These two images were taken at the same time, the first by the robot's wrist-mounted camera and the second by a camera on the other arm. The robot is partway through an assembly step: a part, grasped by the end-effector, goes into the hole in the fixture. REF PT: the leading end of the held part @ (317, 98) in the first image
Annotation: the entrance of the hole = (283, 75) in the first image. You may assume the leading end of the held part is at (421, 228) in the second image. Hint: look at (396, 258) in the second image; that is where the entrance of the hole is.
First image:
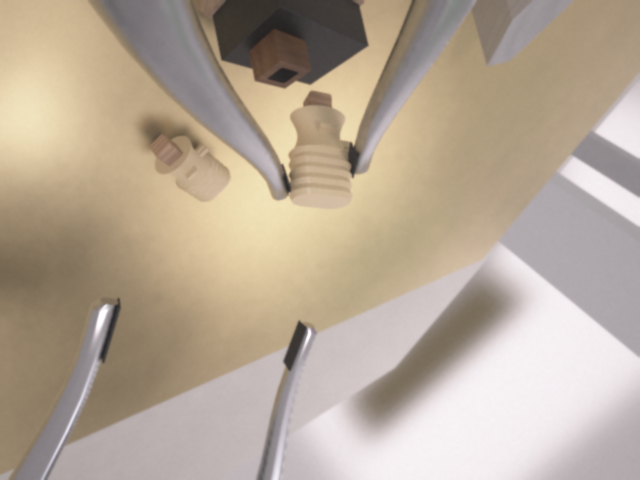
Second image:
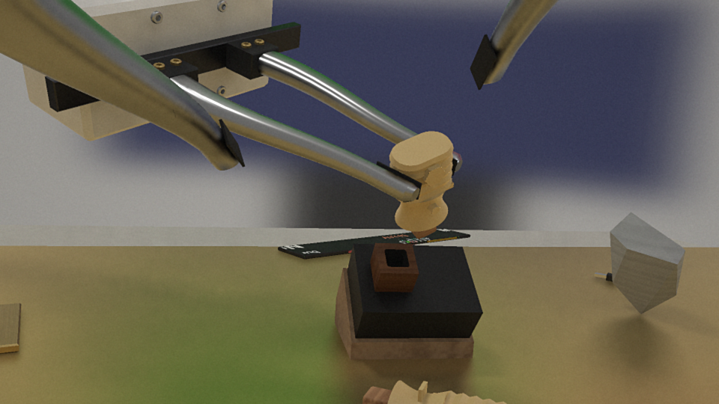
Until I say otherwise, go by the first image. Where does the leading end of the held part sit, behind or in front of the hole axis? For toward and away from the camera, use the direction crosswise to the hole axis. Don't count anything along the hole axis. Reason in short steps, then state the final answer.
The first image: leading end at (317, 98), hole at (283, 75)
The second image: leading end at (421, 228), hole at (396, 258)
Let g be the gap along the axis, d the offset away from the first image's camera, and s the offset to the right in the first image
s ≈ 10.5 mm
In the first image it looks 10.0 mm out along the axis: 0.89 g + 0.45 d - 0.02 s = 10.0
In the second image it looks 5.5 mm across the axis (right is positive): 0.95 d + 0.32 s = 5.5
Solving: g = 10.3 mm, d = 2.3 mm
=> Behind
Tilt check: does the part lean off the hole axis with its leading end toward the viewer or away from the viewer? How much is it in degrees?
11° away
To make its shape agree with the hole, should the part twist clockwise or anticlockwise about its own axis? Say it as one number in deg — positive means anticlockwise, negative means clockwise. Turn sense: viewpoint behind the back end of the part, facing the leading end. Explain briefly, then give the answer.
Across its leading end, its midline runs from (306, 96) to (327, 100)
Matched to the hole, that would run from (309, 94) to (324, 102)
So it's rolled about 23° anticlockwise
=> -23
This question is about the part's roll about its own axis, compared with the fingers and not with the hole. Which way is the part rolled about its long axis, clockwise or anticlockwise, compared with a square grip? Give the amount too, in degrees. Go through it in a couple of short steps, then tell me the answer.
Across its leading end, its midline runs from (306, 96) to (327, 100)
Square in the fingers, that would run from (306, 98) to (328, 98)
So it's rolled about 23° clockwise
=> 23° clockwise
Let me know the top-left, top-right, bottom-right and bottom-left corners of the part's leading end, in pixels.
(310, 89), (331, 94), (323, 106), (302, 102)
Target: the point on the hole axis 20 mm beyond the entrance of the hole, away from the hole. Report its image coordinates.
(294, 127)
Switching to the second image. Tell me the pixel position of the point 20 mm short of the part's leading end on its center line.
(421, 191)
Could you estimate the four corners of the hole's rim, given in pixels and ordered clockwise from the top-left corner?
(384, 249), (406, 249), (409, 267), (387, 266)
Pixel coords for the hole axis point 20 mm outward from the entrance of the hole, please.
(408, 222)
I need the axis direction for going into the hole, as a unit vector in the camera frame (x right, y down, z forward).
[-0.16, 0.71, 0.69]
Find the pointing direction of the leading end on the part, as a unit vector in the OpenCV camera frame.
[0.08, 0.70, 0.71]
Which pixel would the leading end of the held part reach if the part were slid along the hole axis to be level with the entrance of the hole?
(415, 246)
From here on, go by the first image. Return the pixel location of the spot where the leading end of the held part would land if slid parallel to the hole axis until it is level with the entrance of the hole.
(311, 72)
